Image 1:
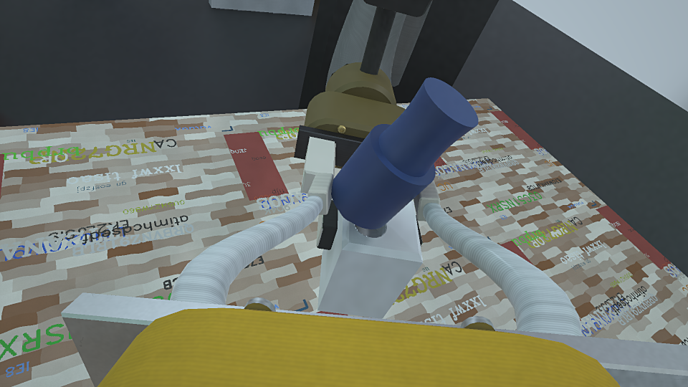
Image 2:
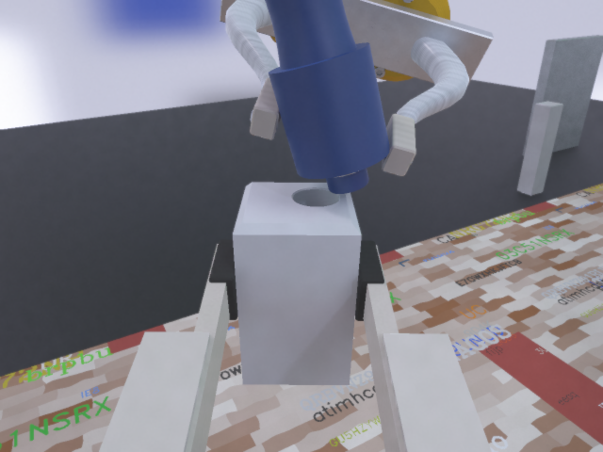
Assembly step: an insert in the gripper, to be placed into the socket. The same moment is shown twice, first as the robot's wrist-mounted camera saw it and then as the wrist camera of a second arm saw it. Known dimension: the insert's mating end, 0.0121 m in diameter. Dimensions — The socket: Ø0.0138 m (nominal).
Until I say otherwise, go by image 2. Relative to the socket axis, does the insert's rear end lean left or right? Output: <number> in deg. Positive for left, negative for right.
16
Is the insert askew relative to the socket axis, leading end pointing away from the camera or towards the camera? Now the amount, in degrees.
towards, 1°
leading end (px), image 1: [350, 210]
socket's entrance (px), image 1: [370, 223]
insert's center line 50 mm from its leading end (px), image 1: [429, 125]
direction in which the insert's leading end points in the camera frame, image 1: [-0.49, 0.57, 0.66]
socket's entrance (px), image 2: [315, 196]
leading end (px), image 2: [349, 185]
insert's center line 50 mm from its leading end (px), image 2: [304, 1]
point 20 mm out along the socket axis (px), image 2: [317, 130]
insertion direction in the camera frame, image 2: [0.00, 0.89, 0.46]
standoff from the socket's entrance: 4.2 mm
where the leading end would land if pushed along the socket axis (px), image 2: [348, 198]
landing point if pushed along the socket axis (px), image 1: [348, 217]
